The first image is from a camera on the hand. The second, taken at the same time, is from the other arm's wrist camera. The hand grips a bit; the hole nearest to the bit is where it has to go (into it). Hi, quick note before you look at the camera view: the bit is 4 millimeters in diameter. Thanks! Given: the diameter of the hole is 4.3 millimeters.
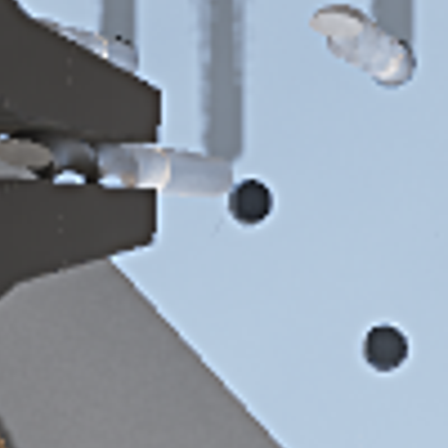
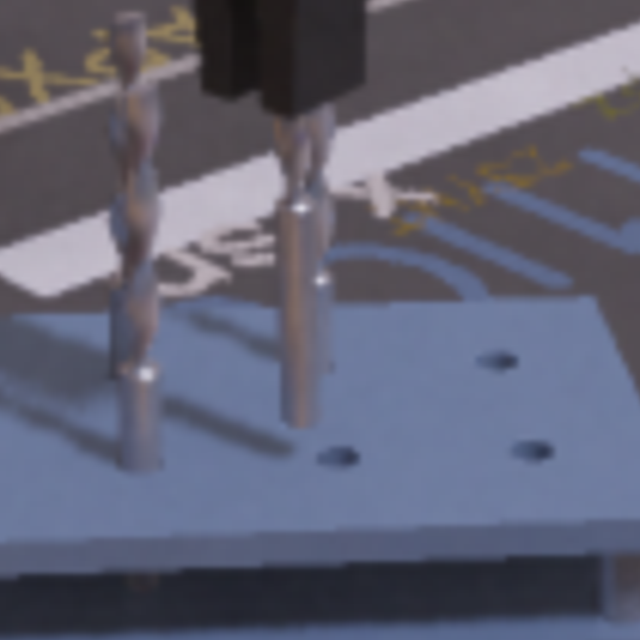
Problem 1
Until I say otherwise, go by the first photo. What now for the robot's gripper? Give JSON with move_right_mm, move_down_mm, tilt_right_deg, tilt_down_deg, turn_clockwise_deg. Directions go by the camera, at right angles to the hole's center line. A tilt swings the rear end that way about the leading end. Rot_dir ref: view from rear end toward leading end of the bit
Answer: {"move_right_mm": 2.6, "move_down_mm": 2.3, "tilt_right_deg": 2, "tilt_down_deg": 2, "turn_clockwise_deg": 0}
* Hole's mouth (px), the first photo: (249, 201)
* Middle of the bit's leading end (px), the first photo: (214, 177)
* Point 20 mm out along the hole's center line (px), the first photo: (204, 205)
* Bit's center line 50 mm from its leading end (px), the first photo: (33, 155)
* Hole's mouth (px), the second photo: (336, 456)
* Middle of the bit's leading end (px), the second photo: (301, 421)
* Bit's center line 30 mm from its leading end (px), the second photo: (291, 135)
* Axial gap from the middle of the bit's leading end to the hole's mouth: 4.0 mm
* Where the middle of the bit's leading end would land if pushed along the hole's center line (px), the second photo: (301, 458)
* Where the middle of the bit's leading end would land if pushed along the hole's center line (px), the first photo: (222, 177)

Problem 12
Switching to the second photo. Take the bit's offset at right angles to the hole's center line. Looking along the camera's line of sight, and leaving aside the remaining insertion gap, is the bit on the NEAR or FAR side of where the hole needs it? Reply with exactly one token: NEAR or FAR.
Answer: NEAR

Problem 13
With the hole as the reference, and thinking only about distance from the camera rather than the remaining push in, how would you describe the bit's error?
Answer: Closer to the camera than the target
